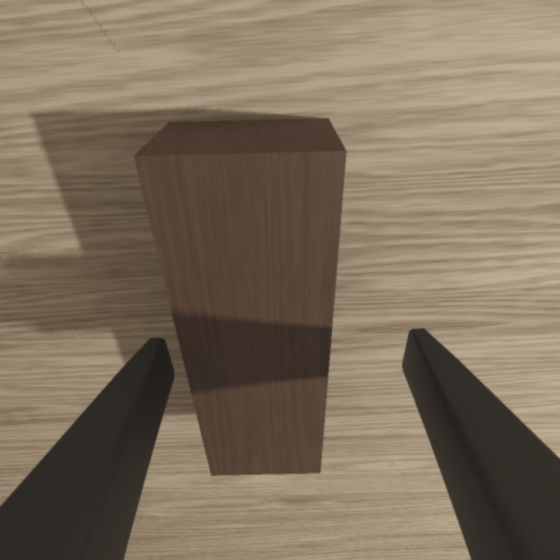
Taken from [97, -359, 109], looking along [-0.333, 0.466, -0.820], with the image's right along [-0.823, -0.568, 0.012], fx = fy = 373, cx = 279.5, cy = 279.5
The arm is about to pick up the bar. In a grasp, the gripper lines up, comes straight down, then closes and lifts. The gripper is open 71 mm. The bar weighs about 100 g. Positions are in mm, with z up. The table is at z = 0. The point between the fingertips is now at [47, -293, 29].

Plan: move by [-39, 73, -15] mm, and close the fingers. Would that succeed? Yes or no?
No
